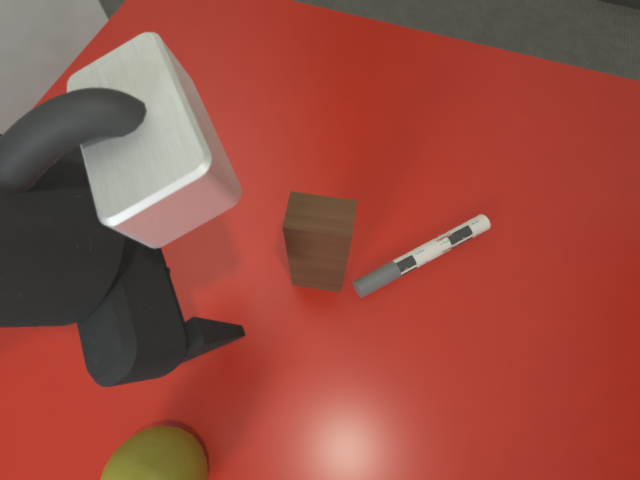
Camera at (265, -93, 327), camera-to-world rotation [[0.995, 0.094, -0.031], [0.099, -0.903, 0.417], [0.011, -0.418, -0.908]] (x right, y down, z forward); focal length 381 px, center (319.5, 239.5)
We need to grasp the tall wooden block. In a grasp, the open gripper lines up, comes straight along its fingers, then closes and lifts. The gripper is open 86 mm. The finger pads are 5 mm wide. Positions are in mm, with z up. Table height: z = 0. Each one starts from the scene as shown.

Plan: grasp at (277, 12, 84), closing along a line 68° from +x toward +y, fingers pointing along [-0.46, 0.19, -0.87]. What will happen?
A finger catches its edge, and pushes it aside.

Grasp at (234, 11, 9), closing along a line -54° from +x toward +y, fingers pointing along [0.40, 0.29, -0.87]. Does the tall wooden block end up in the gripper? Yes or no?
No
